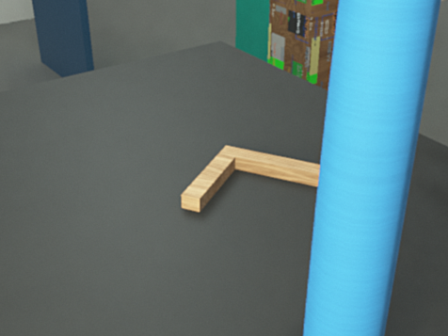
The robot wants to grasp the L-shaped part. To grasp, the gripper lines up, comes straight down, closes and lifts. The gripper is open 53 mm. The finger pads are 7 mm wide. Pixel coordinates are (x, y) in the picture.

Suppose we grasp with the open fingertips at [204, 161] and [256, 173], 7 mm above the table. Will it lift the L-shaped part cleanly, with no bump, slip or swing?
Yes.
